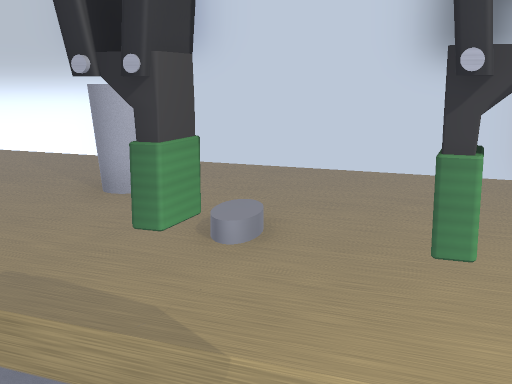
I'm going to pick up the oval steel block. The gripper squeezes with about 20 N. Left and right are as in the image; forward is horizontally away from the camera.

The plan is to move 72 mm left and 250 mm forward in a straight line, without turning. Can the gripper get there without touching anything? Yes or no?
Yes
